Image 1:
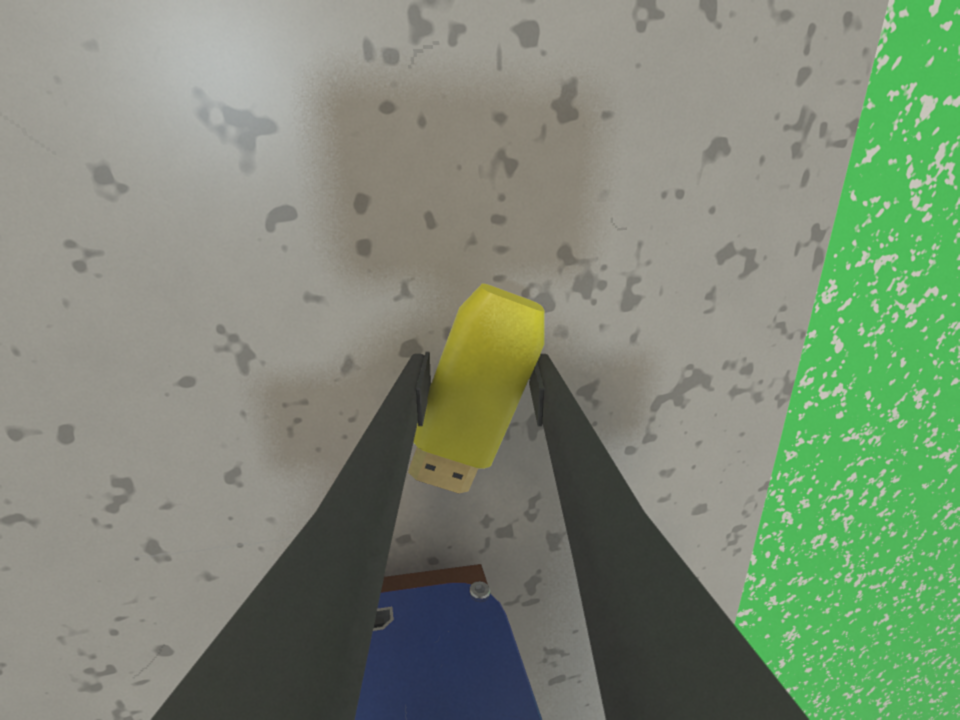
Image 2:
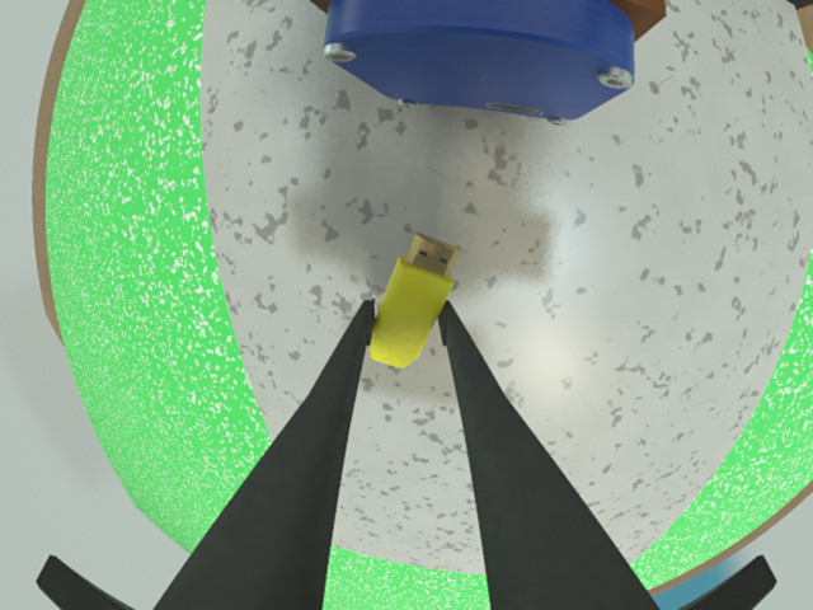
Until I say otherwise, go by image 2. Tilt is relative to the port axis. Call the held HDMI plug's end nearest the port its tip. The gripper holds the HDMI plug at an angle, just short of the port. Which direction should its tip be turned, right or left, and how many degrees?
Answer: Left, 16 degrees
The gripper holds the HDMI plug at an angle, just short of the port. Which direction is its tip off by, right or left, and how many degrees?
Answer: Right, 16 degrees
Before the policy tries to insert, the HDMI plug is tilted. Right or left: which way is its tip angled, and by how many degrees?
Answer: Right, 16 degrees
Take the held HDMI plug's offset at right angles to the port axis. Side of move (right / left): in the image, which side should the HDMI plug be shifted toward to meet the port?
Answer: Right
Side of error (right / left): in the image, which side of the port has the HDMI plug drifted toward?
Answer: Left
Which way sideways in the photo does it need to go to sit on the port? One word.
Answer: right
